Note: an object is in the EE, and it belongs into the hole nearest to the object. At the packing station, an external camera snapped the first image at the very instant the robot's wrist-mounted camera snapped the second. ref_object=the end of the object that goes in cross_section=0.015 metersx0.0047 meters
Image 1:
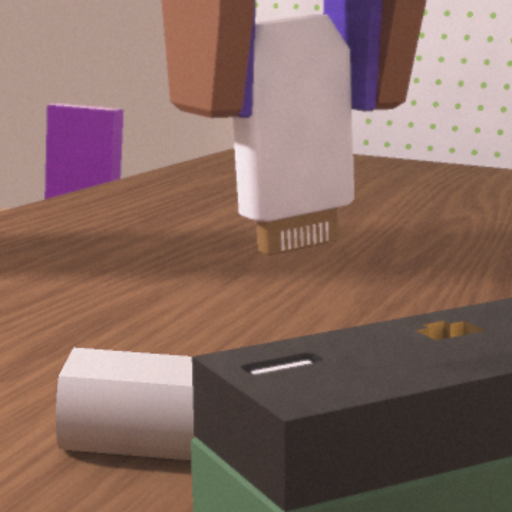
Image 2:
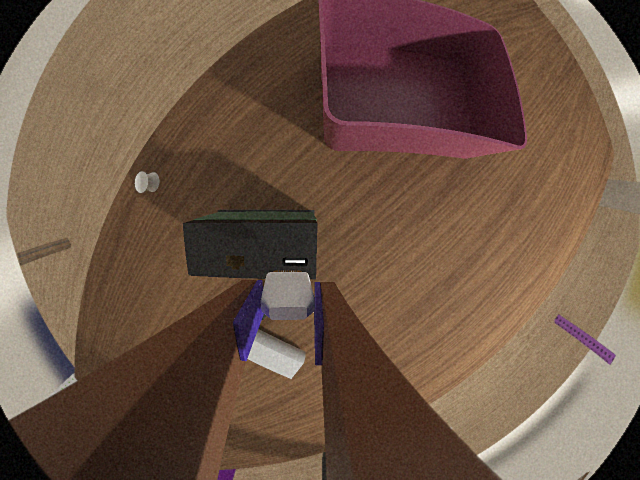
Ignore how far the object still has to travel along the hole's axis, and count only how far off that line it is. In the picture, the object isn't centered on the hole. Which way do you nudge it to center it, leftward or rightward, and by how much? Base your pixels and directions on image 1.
Leftward, 3.0 mm

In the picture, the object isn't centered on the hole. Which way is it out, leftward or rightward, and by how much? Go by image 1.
Rightward, 3.0 mm

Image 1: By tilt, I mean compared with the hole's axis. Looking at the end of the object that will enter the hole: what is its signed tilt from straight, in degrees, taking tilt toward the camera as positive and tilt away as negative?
-2°

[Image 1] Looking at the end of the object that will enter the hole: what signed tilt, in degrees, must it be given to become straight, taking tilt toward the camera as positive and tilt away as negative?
2°

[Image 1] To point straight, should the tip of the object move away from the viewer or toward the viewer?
toward

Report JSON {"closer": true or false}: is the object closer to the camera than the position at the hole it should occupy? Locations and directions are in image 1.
{"closer": false}

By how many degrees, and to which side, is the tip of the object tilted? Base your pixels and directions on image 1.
3° to the right

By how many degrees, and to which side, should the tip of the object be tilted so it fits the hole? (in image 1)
3° to the left
